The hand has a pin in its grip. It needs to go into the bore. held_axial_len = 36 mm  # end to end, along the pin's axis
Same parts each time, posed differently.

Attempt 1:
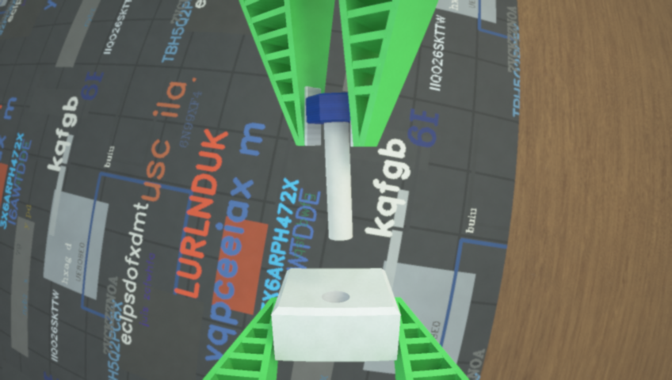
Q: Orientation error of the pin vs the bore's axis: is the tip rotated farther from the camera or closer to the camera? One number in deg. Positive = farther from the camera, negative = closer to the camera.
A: 0.0
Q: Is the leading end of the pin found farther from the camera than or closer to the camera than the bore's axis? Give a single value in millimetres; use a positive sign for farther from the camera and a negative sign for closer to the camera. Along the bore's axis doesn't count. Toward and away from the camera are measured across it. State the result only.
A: 0.5
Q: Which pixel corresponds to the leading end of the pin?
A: (340, 237)

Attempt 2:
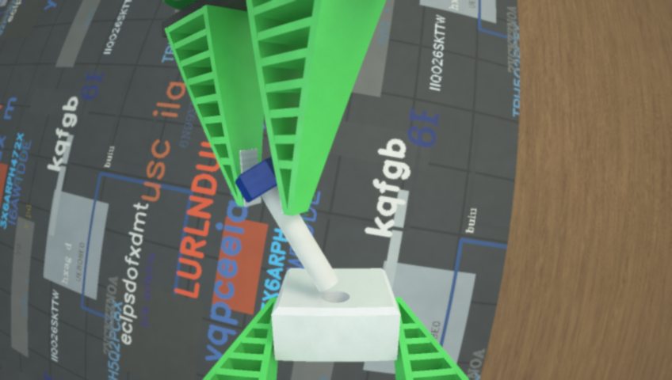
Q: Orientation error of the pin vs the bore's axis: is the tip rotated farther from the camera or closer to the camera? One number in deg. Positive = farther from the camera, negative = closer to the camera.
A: -3.5
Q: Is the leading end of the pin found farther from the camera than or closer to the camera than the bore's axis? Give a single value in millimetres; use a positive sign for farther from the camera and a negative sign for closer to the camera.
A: -1.2
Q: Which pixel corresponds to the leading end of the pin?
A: (328, 285)

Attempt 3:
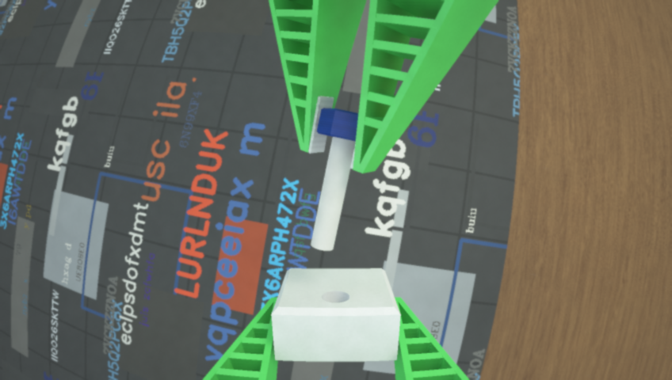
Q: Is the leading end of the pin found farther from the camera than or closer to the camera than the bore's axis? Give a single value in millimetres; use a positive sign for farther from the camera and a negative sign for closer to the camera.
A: 3.5
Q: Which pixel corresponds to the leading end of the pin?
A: (321, 246)

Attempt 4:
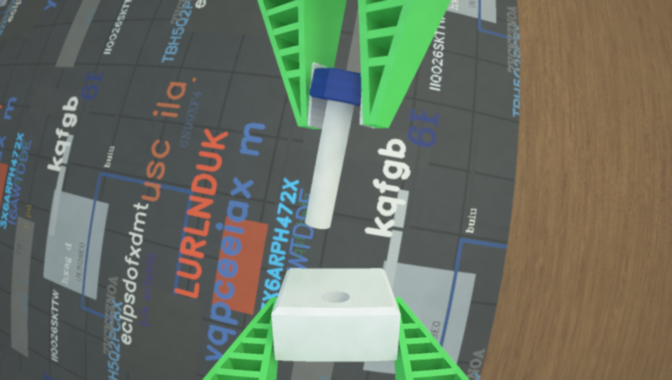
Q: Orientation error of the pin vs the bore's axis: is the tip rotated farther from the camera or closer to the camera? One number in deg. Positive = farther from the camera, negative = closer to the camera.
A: 5.0
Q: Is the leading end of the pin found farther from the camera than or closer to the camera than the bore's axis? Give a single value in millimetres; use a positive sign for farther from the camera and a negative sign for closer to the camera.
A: -5.3
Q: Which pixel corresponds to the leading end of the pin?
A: (317, 224)

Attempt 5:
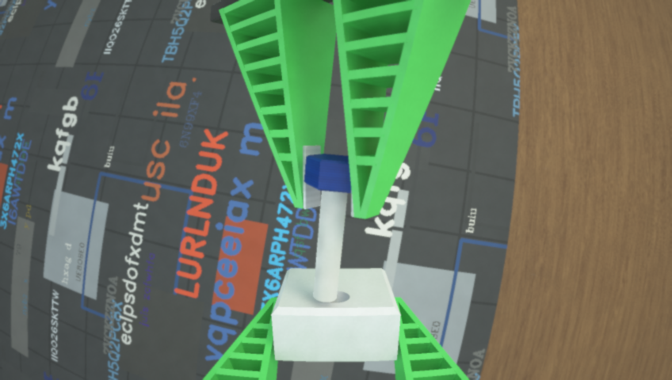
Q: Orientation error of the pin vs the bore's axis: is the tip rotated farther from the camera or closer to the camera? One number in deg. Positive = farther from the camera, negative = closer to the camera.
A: 3.8
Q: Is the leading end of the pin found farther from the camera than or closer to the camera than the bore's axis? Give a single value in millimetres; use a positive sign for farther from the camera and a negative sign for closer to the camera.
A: -3.6
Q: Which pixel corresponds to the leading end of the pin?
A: (325, 296)
